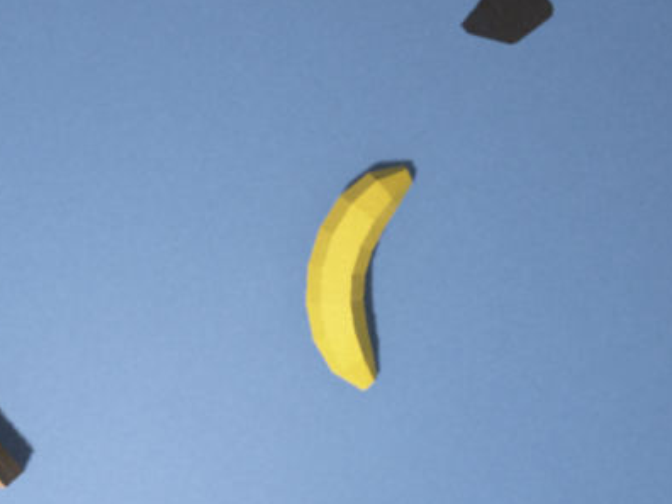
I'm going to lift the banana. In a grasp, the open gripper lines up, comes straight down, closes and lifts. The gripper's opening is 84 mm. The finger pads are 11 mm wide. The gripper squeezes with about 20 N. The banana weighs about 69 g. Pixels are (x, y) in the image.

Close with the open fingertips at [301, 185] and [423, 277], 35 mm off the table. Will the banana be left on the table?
Yes.
